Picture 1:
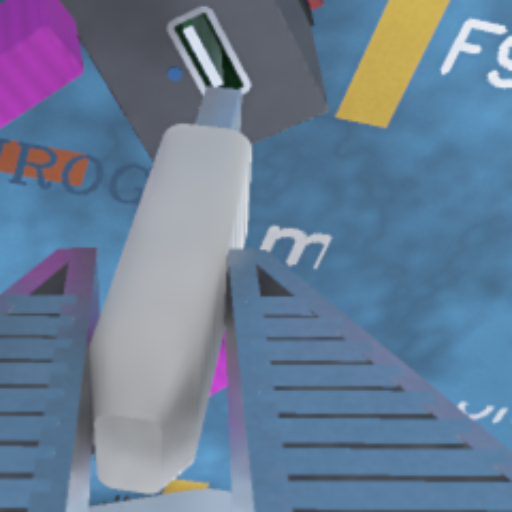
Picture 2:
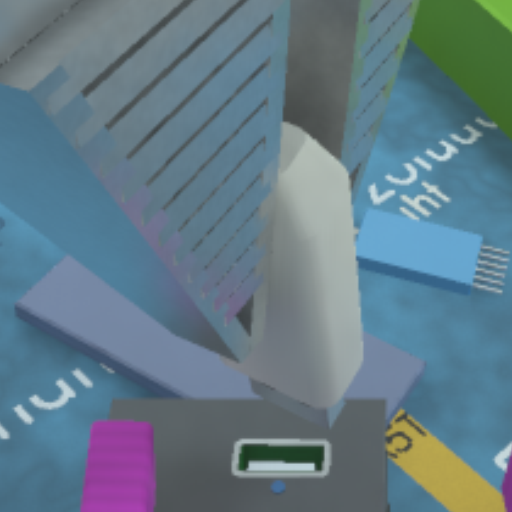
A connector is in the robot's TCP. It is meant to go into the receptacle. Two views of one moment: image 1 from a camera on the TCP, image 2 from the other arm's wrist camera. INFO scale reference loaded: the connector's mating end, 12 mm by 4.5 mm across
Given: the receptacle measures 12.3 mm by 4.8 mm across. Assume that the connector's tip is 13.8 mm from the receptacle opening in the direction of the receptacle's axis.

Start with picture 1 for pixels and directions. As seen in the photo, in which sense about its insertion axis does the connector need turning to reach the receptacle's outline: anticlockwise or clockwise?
anticlockwise

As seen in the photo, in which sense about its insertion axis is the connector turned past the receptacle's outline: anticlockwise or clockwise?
clockwise

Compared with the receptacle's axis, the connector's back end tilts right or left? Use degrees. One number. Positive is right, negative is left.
-11.1

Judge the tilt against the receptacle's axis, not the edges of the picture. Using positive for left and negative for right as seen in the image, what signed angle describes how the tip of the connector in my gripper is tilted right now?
-11.1°

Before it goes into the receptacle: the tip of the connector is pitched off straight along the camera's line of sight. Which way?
Toward the lens

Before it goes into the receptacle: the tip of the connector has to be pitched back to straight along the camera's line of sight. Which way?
Away from the lens

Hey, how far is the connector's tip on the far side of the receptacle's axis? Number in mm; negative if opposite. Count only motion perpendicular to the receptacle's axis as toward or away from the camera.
3.2

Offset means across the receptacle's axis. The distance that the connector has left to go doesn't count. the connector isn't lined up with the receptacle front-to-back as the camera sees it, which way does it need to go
forward, toward the camera

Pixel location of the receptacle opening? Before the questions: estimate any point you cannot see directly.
x=209, y=57

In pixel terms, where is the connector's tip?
x=222, y=127

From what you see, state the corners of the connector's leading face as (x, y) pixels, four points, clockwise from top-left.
x=206, y=85, x=242, y=88, x=238, y=167, x=204, y=163

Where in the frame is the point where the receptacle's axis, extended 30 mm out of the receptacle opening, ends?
x=214, y=172

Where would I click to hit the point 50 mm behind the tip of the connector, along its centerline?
x=138, y=423

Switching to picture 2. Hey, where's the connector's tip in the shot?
x=298, y=398

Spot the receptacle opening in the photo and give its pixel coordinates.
x=281, y=458

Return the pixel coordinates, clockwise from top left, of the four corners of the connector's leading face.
x=268, y=366, x=345, y=403, x=328, y=431, x=251, y=393

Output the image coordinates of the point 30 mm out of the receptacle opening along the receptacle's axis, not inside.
x=260, y=315

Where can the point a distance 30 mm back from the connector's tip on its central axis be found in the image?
x=275, y=276

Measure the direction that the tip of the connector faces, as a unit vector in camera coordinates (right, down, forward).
[0.28, 0.51, 0.82]

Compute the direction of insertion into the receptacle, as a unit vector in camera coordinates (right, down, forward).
[0.24, 0.68, 0.69]

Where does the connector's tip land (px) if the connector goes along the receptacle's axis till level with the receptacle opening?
x=305, y=458

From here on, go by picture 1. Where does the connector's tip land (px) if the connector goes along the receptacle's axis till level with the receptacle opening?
x=220, y=78
